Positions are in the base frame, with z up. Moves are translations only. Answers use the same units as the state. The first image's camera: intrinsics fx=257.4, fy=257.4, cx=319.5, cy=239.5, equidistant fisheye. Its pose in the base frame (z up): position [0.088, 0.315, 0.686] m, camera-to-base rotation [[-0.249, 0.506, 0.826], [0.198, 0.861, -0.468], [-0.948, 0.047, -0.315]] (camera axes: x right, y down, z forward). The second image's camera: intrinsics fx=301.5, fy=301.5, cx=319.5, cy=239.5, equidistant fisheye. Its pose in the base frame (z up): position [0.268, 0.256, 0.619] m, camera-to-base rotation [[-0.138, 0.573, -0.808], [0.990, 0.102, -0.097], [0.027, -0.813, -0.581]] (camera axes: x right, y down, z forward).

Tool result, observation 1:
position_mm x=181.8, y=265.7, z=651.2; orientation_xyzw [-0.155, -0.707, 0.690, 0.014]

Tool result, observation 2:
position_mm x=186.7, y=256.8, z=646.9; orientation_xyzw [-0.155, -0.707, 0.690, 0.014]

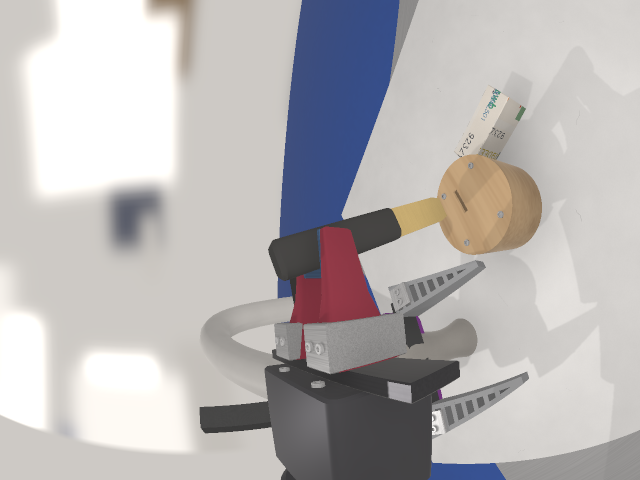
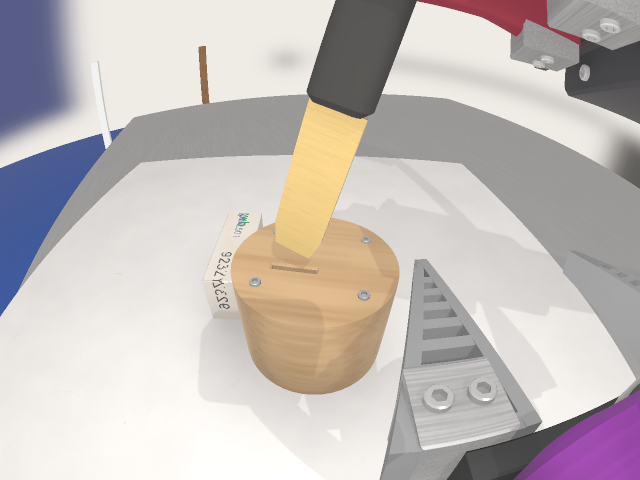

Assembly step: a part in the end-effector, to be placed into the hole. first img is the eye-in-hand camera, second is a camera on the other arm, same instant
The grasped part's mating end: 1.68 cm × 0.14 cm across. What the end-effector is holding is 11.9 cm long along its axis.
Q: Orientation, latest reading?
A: [-0.155, -0.707, 0.690, 0.014]

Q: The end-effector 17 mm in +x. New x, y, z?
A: x=203.7, y=256.8, z=646.9

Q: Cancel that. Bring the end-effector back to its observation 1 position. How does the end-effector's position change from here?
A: x=-4.9, y=8.9, z=4.3

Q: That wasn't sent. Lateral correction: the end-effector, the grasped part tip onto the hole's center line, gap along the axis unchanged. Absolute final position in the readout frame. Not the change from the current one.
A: x=180.2, y=255.5, z=646.9
